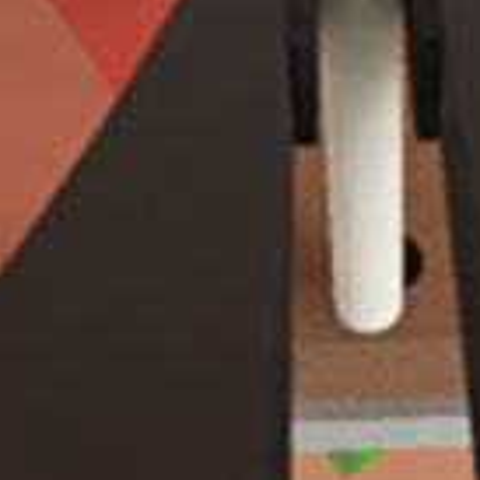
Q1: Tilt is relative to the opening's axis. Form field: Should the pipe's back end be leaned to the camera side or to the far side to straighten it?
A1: The back end should be leaned 9.8° to the camera side.

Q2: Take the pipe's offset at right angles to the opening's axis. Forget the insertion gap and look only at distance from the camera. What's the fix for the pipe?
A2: Move it away from the camera.

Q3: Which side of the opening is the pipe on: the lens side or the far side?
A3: the lens side

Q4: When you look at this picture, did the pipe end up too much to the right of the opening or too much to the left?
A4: left

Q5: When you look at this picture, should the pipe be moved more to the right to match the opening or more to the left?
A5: right

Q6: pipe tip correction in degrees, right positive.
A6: 3.8

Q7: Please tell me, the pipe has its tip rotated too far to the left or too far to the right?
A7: Too far to the left.

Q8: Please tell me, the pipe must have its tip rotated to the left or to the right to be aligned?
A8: To the right.
